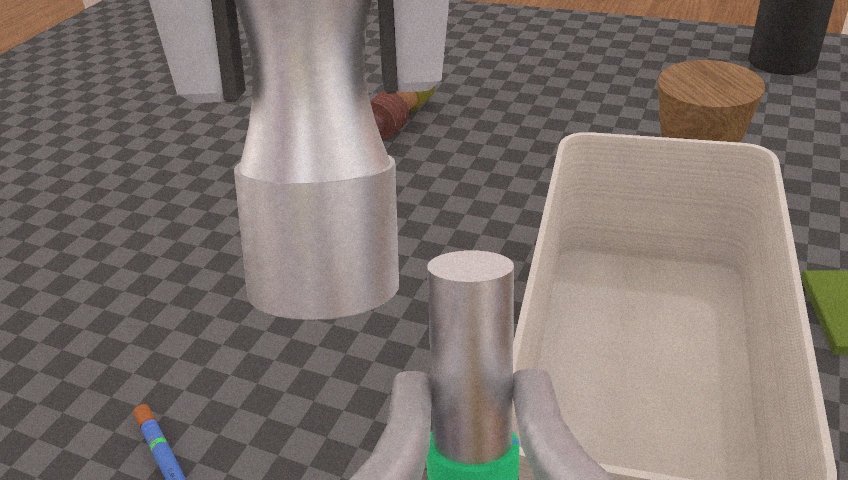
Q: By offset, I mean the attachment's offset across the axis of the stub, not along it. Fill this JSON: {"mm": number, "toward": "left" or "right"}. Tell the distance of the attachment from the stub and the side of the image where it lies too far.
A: {"mm": 24, "toward": "left"}
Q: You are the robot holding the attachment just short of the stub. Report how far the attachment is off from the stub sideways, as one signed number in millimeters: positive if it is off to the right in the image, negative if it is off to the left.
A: -24 mm
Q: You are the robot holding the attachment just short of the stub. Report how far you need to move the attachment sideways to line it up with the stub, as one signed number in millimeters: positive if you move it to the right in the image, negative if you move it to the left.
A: +24 mm
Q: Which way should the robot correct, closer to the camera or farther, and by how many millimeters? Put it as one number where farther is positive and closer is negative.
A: +13 mm
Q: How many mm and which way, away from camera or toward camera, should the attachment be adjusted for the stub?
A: 13 mm away from the camera.
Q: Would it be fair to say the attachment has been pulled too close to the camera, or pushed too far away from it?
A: pulled
